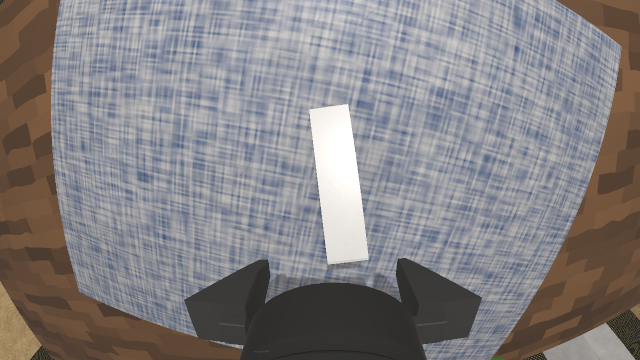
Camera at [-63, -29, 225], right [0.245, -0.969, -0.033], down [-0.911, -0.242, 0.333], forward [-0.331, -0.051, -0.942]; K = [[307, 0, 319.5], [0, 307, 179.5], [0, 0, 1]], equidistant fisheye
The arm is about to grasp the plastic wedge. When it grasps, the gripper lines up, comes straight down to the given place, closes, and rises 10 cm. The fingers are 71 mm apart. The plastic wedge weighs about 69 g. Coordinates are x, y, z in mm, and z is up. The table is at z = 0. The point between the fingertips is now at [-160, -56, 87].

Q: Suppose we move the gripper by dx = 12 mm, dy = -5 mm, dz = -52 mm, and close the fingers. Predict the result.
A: It's held firmly, and lifts cleanly.

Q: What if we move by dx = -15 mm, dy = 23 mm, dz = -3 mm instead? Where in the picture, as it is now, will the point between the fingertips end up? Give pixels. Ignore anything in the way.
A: [288, 276]

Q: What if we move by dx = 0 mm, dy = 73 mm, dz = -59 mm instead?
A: [234, 195]
